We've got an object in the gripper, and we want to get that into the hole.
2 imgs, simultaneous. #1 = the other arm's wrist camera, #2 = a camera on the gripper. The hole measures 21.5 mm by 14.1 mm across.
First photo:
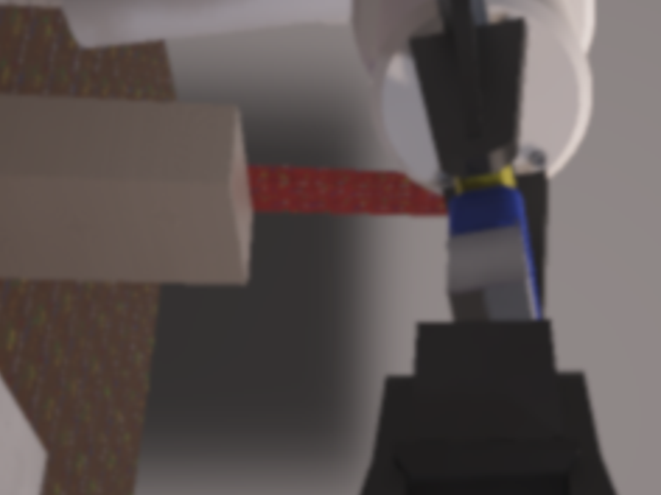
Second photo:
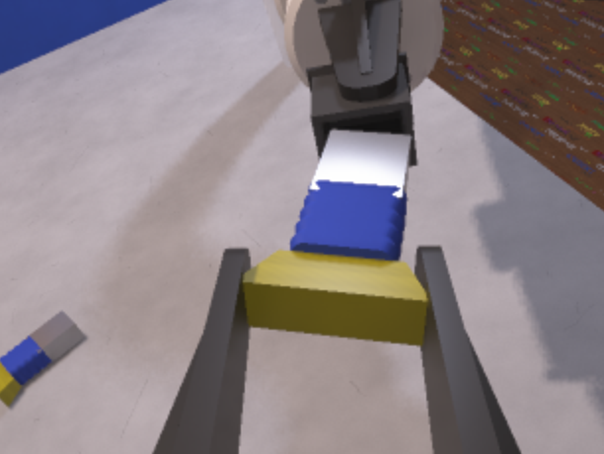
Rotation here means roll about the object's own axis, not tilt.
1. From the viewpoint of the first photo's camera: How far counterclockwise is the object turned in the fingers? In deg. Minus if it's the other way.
0
